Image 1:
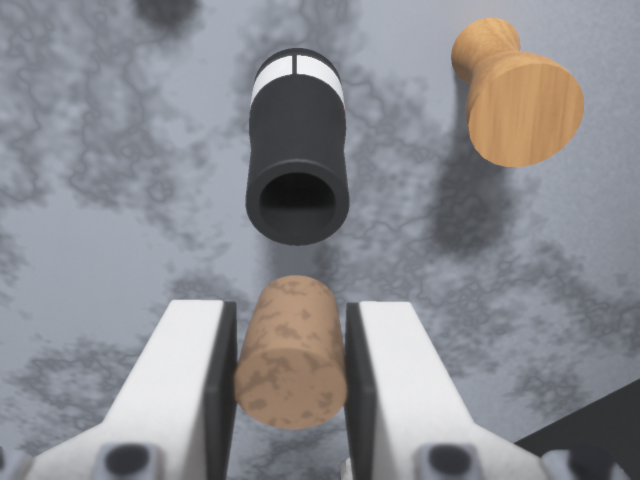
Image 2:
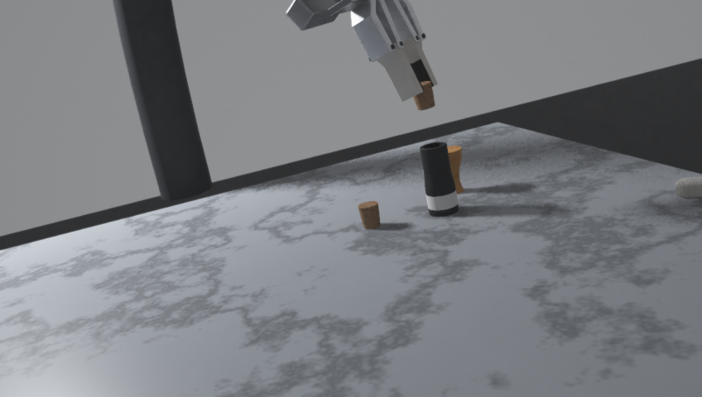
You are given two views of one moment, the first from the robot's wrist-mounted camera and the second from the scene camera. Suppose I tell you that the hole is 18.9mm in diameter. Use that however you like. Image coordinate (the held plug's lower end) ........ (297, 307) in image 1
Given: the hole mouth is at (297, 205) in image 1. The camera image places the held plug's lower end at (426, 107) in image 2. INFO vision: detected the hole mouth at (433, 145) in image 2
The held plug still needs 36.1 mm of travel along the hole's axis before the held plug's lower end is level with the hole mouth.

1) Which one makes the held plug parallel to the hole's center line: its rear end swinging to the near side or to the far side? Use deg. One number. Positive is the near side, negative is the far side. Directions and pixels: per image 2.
-1
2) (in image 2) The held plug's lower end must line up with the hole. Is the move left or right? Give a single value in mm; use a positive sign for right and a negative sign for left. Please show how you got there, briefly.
Leading end at (426, 107), hole at (433, 145)
Gap along the axis ≈ 36.1 mm
Pushed straight in, it lands at (432, 145)
Its miss has a component of 0.1 px left
Scale that way ≈ 1.08 px/mm
Offset = 0.1 / 1.08 = 0.1 mm
=> +0.1
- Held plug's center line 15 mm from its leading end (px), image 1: (292, 360)
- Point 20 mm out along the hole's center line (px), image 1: (297, 257)
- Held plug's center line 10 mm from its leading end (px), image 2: (423, 97)
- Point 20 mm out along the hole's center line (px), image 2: (429, 124)
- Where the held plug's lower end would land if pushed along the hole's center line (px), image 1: (297, 205)
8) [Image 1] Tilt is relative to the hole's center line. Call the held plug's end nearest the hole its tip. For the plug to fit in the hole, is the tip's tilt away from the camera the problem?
Yes
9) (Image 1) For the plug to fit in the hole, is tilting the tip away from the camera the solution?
No
